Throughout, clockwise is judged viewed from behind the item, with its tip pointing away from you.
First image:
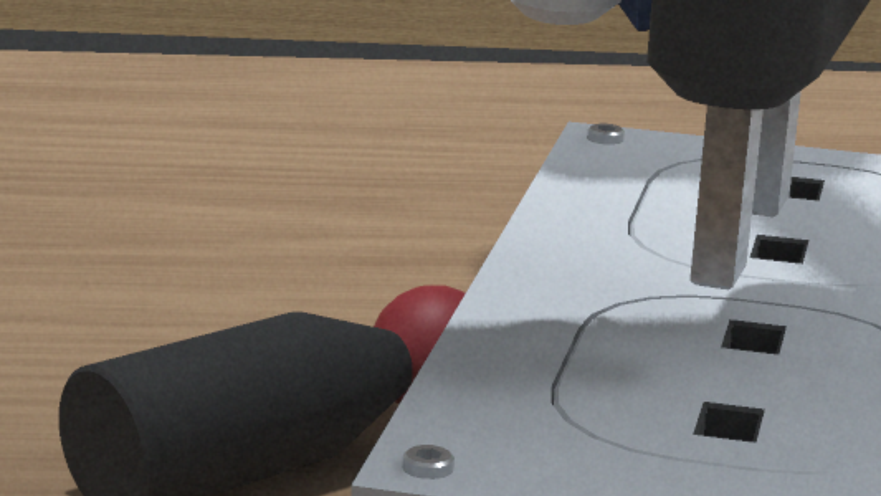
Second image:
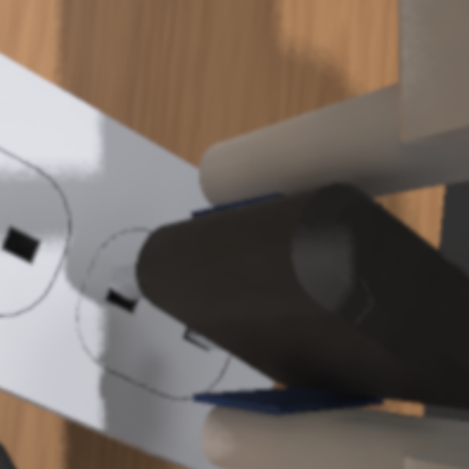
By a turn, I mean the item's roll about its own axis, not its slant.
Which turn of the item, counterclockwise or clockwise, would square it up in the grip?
counterclockwise
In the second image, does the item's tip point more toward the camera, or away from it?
away
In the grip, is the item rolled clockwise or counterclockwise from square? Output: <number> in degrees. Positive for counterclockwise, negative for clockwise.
-29
